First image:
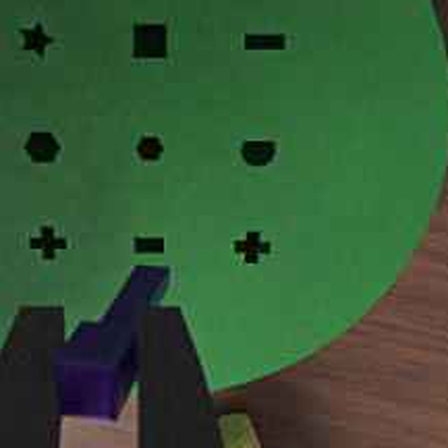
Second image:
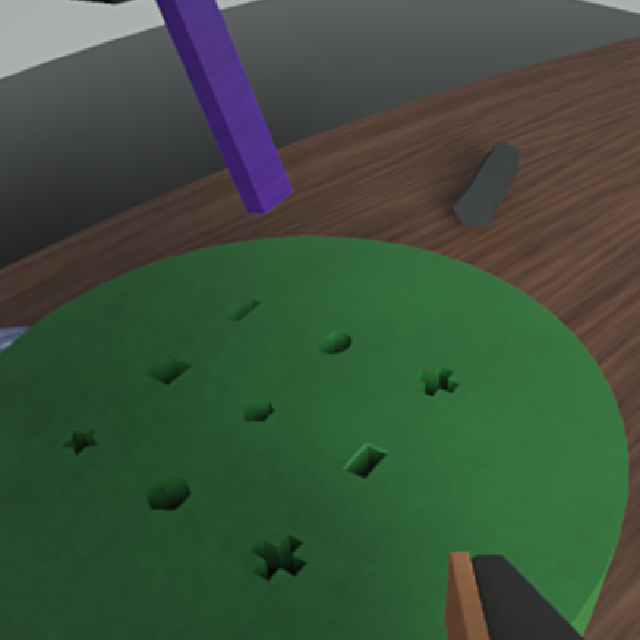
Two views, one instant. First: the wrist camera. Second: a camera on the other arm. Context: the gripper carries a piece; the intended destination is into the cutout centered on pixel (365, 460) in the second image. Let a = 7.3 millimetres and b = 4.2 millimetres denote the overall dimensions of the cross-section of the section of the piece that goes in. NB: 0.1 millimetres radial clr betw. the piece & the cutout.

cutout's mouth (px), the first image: (149, 245)
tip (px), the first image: (153, 275)
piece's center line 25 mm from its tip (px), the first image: (131, 312)
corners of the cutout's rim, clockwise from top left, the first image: (135, 237), (163, 238), (163, 253), (135, 252)
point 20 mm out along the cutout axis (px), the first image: (145, 282)
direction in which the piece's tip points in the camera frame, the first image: [0.19, -0.35, 0.92]
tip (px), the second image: (270, 202)
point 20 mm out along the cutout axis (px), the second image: (360, 380)
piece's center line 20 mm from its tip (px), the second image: (225, 94)
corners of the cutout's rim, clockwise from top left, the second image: (367, 443), (386, 452), (364, 477), (345, 468)
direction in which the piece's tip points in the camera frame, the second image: [0.30, 0.72, 0.63]
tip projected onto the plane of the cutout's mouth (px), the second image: (299, 417)
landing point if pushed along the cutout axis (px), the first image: (161, 181)
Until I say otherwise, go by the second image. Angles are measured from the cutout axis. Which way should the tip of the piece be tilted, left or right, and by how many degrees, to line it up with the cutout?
Left, 14 degrees
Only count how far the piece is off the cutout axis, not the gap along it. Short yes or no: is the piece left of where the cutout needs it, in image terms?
Yes
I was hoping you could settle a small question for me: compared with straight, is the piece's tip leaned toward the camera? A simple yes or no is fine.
Yes
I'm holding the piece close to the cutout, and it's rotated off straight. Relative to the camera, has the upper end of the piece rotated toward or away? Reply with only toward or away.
away
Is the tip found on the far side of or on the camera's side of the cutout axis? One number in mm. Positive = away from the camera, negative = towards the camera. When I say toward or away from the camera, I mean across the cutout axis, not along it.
14.0
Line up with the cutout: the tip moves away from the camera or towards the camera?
towards
